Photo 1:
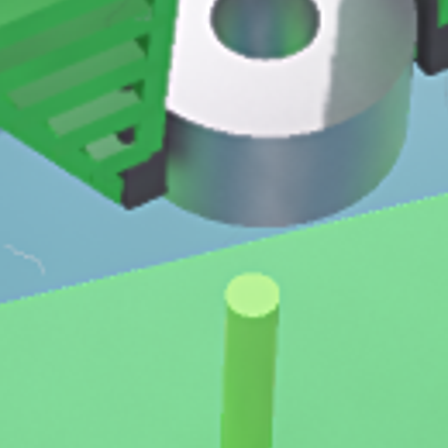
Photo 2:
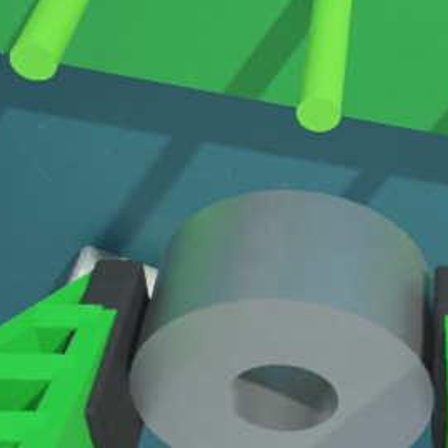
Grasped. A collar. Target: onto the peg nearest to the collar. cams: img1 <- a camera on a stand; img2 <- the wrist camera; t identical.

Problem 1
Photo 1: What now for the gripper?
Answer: It's lined up and straight, so push it straight on.

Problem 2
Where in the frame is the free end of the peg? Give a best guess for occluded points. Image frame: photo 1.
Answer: (252, 294)

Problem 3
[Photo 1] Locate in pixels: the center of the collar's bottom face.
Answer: (260, 113)

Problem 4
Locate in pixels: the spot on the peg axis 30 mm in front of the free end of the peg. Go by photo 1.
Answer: (260, 129)

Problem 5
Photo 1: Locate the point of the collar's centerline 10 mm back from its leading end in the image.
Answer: (263, 53)

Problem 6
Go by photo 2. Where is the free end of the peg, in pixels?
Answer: (318, 114)

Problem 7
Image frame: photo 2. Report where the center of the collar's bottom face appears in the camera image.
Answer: (296, 287)

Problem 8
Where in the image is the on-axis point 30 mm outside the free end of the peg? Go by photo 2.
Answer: (299, 270)

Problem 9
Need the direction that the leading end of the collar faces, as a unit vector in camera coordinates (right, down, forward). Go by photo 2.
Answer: [0.01, -0.64, 0.77]

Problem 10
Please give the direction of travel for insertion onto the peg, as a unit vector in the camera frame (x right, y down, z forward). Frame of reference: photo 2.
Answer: [0.01, -0.64, 0.77]

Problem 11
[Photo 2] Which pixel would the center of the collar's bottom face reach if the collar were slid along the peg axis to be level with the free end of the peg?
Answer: (318, 114)

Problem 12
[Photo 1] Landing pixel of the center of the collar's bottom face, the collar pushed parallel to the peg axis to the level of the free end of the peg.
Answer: (252, 294)
